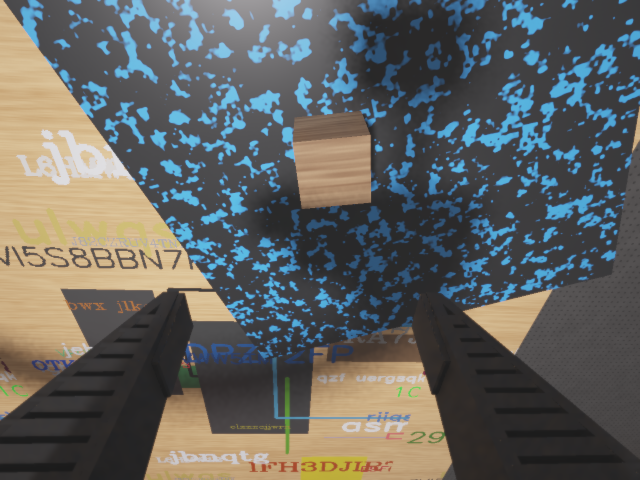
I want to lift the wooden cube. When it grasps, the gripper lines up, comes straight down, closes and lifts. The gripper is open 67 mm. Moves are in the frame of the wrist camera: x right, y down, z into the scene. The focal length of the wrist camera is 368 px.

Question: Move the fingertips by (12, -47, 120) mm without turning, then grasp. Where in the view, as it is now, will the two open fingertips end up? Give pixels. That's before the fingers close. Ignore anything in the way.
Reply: (277, 197) and (384, 198)

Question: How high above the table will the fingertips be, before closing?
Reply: 11 mm

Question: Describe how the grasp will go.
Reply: A finger catches its edge, and pushes it aside.
